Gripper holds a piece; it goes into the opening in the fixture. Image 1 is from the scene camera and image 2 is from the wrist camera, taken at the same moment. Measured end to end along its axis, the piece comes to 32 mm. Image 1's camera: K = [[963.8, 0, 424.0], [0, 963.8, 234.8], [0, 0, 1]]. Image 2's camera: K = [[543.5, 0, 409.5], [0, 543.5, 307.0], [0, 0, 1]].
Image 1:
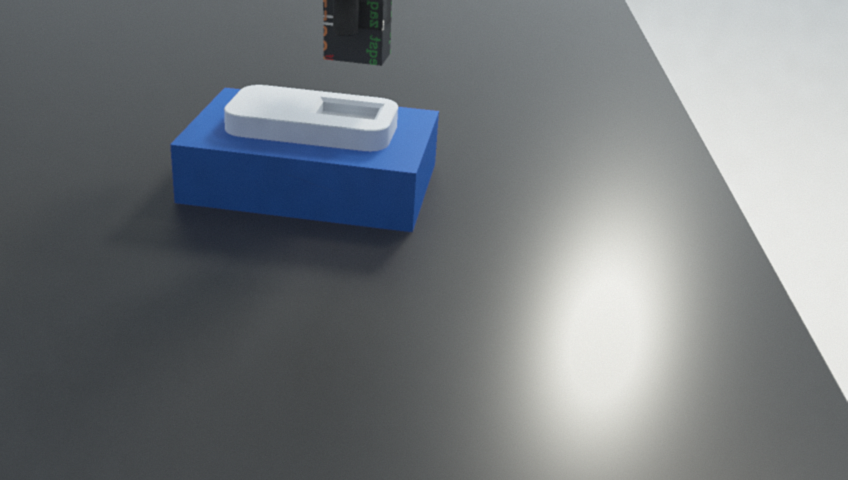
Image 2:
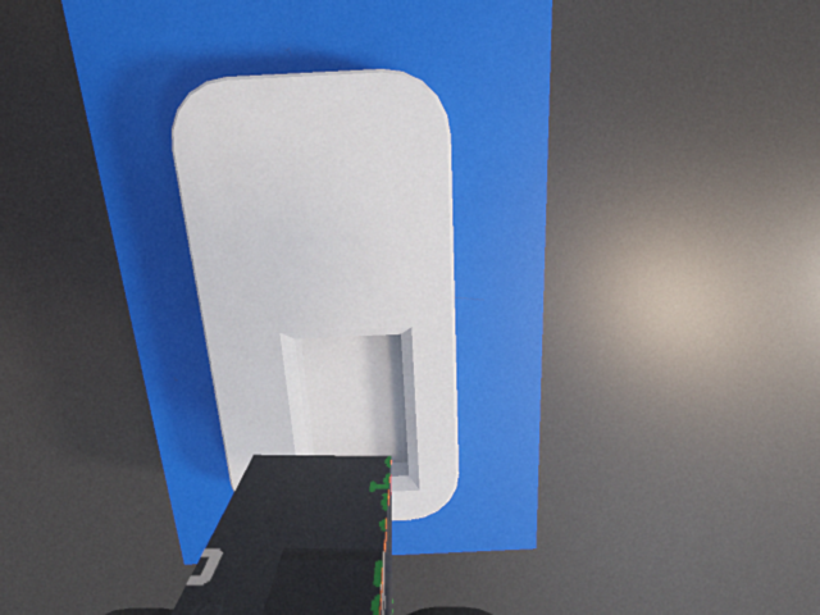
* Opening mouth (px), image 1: (347, 108)
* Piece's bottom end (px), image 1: (357, 56)
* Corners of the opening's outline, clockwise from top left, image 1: (323, 98), (380, 104), (373, 118), (314, 111)
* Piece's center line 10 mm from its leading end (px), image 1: (357, 36)
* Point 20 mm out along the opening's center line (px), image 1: (348, 69)
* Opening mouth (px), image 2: (353, 415)
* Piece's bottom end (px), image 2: (327, 544)
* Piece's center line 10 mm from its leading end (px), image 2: (314, 604)
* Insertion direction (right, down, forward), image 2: [-0.01, -0.31, 0.95]
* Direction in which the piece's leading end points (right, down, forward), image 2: [0.01, -0.30, 0.95]
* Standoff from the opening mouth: 27.7 mm
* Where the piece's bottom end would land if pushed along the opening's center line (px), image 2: (347, 437)
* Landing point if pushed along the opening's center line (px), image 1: (355, 110)
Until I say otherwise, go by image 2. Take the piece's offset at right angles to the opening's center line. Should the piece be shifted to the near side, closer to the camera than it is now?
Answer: Yes
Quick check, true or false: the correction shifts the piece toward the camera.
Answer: True
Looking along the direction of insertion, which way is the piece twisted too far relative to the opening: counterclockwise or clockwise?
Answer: clockwise
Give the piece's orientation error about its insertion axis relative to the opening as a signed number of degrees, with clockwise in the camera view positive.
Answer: 3°
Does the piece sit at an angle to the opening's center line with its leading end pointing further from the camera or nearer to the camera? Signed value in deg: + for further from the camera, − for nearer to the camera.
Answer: 0
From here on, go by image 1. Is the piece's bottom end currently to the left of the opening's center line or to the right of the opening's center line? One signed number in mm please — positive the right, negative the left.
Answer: 4.2
